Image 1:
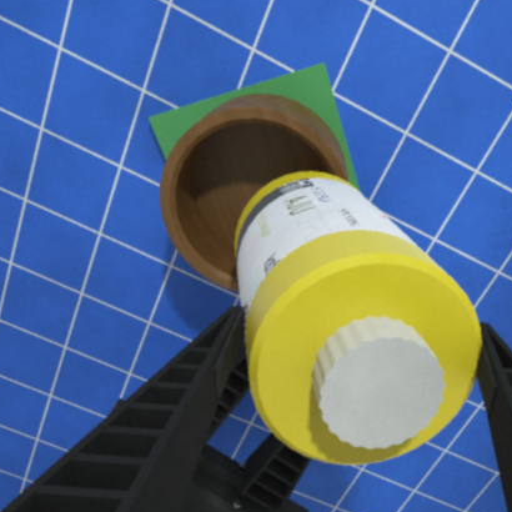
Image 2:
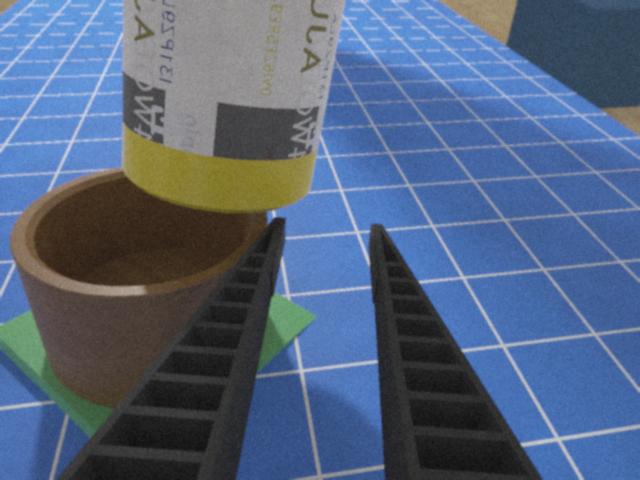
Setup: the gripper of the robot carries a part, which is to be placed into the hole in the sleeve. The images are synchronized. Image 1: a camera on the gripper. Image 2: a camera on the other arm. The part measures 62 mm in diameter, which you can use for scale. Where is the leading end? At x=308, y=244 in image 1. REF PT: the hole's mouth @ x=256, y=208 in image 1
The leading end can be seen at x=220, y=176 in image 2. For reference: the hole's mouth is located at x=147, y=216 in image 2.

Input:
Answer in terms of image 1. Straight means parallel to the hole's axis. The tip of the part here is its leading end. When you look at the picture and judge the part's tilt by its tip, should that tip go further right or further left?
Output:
The tip should go further right.
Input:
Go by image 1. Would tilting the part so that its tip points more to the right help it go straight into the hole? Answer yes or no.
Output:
yes
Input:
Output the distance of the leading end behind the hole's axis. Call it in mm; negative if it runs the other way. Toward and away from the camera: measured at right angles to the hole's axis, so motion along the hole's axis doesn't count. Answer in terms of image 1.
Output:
6
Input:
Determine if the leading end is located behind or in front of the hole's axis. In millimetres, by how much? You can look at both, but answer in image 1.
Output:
6 mm behind
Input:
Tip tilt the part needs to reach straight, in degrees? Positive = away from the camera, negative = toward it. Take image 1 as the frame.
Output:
-4.9°
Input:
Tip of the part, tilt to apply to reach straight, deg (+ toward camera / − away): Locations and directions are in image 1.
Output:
4.9°
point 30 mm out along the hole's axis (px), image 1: x=248, y=229
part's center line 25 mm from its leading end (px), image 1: x=317, y=263
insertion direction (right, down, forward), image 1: [-0.04, -0.47, 0.88]
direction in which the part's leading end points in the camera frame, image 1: [-0.20, -0.43, 0.88]
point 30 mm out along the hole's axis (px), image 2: x=135, y=135
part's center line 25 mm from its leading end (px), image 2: x=227, y=102
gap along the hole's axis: 15 mm
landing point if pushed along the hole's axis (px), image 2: x=221, y=214
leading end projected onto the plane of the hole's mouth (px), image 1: x=309, y=233
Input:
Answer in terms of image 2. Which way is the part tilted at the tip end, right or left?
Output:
Left
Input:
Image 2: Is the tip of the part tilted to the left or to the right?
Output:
The tip is tilted to the left.
